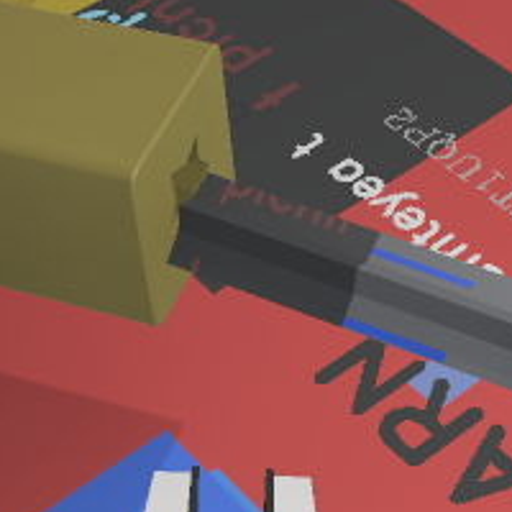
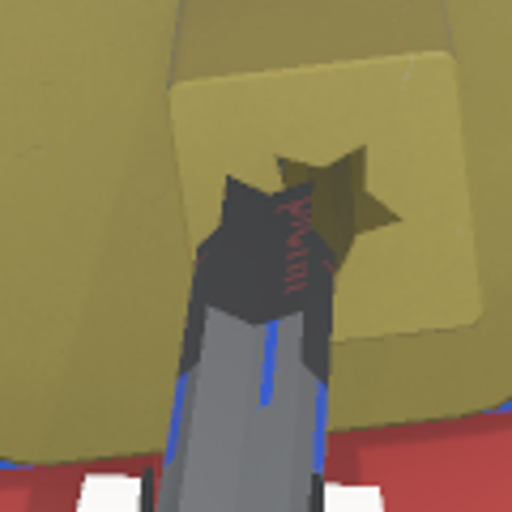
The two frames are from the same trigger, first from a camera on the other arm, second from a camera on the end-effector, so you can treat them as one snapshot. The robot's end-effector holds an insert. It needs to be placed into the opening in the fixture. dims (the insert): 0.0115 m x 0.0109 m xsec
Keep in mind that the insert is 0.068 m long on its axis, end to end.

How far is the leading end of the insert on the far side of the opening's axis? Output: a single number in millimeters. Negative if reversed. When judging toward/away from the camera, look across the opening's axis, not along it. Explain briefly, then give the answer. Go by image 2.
Image 2: tip at (267, 229), opening at (327, 208)
Image 1: tip at (190, 222), opening at (189, 186)
Let g be the gap along the axis, d the offset away from image 2's camera, and s the offset to the right in image 2
s ≈ -5.0 mm
In image 2 it looks 1.6 mm out along the axis: 0.37 g + 0.93 d + 0.03 s = 1.6
In image 1 it looks 1.0 mm out along the axis: 0.94 g + 0.23 d + 0.27 s = 1.0
Solving: g = 2.3 mm, d = 1.0 mm
So: 1.0
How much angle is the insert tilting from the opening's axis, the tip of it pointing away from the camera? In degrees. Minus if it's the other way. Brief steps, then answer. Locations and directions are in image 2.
If it were straight, the insert would be seen about 22° from end-on
It's seen about 29° from end-on
Its tail end leans 29 - 22 = 7° farther from the camera, so its tip points closer to the camera
So: -7
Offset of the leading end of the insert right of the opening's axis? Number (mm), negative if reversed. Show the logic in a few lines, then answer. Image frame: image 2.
Tip at (267, 229), opening at (327, 208)
Gap along the axis ≈ 2.2 mm
Pushed straight in, it lands at (267, 219)
Its miss has a component of 59.9 px left
Scale that way ≈ 12.02 px/mm
Offset = 59.9 / 12.02 = 5.0 mm
So: -5.0
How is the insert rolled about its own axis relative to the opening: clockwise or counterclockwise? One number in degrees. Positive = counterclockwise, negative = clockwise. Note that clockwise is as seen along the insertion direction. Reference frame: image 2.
-10
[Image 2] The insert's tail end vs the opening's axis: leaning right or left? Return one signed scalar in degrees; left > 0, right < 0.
3
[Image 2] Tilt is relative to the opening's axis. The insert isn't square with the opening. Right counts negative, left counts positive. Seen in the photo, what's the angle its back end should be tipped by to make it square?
-3°
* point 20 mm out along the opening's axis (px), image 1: (353, 223)
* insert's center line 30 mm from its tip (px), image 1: (439, 311)
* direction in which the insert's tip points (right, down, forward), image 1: [-0.91, -0.31, 0.27]
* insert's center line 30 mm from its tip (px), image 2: (246, 430)
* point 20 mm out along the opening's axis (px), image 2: (331, 307)
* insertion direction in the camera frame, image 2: [-0.01, -0.31, 0.95]
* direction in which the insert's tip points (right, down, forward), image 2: [0.04, -0.41, 0.91]
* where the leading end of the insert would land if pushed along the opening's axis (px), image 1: (172, 218)
